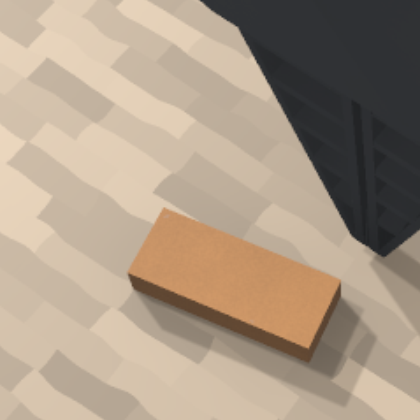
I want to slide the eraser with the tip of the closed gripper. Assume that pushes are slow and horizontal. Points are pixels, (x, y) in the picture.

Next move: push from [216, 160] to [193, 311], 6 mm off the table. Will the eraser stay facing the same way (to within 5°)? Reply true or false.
false
